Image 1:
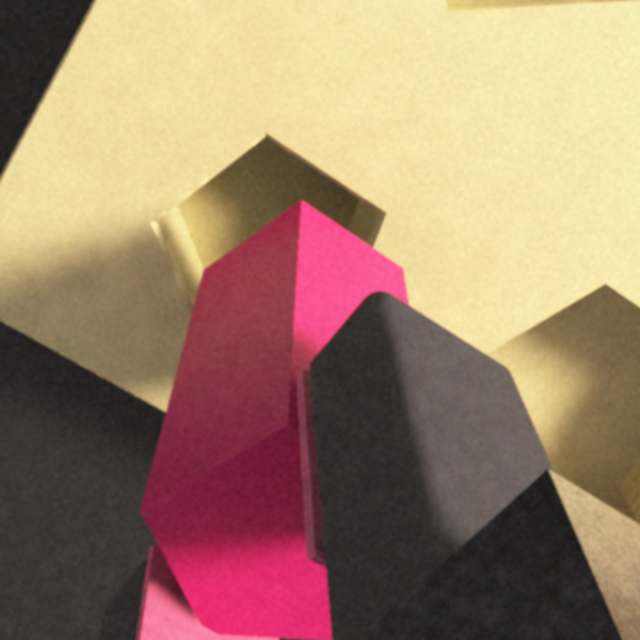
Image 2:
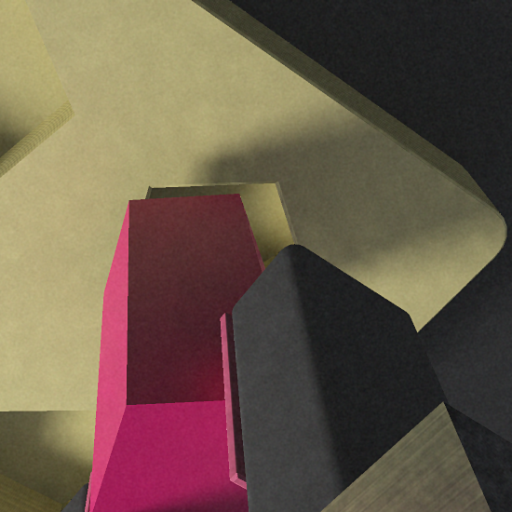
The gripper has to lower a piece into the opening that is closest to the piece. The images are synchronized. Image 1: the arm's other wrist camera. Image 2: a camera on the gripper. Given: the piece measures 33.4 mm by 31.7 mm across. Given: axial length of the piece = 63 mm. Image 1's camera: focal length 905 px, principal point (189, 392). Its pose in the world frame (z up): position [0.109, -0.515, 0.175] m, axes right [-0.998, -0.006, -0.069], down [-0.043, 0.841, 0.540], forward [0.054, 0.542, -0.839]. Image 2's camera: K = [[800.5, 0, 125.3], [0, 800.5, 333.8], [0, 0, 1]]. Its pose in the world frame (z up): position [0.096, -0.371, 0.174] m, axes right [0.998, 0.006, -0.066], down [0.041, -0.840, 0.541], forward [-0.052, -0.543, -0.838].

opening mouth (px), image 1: (267, 252)
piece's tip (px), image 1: (301, 297)
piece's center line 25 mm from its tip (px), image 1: (297, 374)
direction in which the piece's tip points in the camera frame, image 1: [0.13, -0.54, 0.83]
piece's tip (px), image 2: (186, 264)
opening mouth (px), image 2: (213, 262)
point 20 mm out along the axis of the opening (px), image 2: (216, 311)
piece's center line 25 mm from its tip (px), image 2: (194, 332)
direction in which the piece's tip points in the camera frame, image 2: [0.01, -0.54, 0.84]
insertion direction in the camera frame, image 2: [0.07, -0.54, 0.84]
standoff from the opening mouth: 9.1 mm
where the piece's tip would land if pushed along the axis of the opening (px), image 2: (186, 243)
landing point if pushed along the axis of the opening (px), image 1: (299, 274)
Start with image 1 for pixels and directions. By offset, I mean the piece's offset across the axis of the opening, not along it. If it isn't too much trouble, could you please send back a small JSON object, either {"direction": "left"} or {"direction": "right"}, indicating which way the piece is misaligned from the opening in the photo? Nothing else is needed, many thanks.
{"direction": "right"}
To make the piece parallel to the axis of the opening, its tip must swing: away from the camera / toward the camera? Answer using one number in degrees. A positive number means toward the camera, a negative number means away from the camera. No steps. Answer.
0
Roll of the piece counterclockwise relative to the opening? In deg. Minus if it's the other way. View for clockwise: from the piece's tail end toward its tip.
0
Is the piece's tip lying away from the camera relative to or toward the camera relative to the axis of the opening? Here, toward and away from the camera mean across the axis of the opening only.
away
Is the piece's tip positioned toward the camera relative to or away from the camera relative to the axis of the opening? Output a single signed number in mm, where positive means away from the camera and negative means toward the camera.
4.7
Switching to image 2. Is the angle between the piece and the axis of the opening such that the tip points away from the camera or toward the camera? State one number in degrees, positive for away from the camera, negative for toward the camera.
0
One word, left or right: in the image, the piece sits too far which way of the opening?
left
